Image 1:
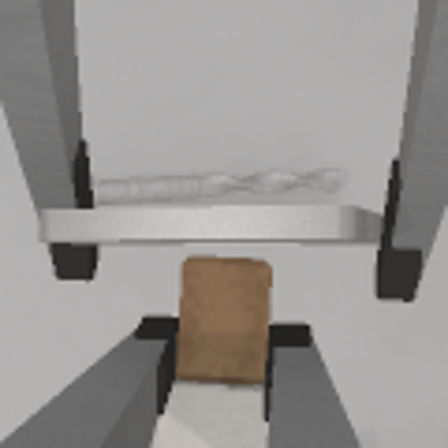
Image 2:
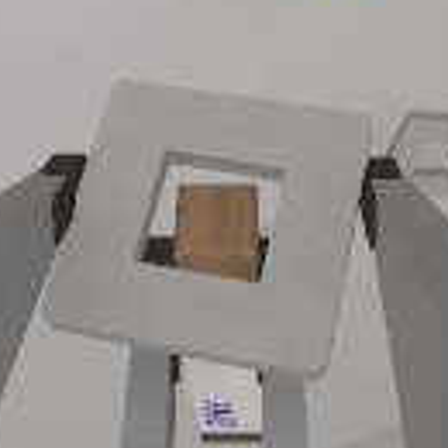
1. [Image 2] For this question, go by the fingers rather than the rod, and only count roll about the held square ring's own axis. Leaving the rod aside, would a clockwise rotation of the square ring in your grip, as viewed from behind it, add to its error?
Yes
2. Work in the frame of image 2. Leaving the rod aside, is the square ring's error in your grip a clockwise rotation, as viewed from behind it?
Yes
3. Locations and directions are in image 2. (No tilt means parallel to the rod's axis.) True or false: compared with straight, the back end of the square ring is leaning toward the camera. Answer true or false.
true
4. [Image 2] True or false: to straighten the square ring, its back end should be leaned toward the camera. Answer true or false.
false
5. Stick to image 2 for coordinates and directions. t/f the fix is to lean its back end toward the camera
false
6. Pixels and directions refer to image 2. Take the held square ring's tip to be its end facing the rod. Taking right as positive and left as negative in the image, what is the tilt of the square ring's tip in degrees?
3°
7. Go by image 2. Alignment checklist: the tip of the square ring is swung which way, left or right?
right
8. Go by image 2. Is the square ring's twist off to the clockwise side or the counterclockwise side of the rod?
clockwise
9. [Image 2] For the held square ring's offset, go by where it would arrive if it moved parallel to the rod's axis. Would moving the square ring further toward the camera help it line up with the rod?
No
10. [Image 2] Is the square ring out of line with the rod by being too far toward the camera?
Yes
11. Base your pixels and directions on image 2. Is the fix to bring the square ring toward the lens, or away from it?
Away from the lens, 3.2 mm.
